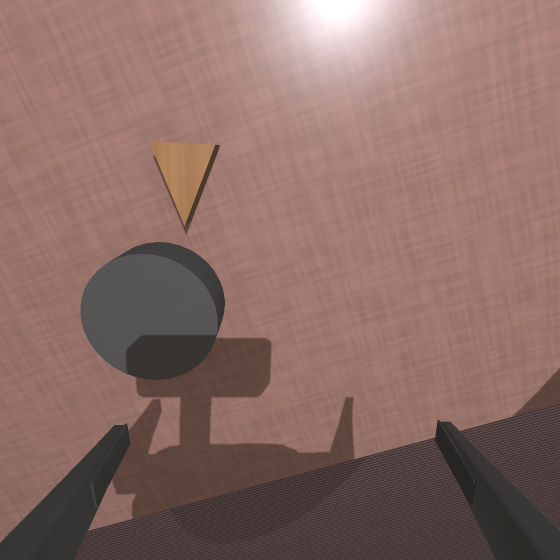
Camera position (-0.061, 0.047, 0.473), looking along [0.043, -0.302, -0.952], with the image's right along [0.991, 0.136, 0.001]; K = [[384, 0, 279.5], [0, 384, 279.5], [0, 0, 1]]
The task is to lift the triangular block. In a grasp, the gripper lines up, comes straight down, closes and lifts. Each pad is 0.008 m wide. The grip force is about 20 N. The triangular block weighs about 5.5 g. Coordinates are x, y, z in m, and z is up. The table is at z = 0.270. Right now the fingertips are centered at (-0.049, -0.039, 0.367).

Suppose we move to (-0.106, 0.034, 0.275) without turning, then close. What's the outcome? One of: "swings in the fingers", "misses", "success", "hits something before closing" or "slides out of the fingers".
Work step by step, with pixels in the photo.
Open fingertips: (84, 172) and (289, 170)
Their height above the table: 0.005 m
Way in: clear.
The fingers overlap it by 0.011 m from their tips.
Width at the pads: 0.022 m
Once gripped, the pads press on it about 20° from head-on.
Weight: about 5.5 g
Center of mass: (186, 171), 0.000 m horizontally from the middle of where it's gripped
The pads can hold that.
Answer: success

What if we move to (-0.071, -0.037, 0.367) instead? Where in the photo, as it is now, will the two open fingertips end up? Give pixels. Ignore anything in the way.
(60, 420) and (370, 417)

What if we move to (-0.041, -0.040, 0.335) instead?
(175, 386) and (422, 383)

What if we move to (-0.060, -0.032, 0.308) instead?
(150, 332) and (367, 330)

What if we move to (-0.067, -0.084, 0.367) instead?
(76, 529) and (354, 526)

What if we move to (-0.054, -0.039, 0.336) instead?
(144, 380) and (394, 377)

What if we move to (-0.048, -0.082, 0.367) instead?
(129, 530) and (407, 527)
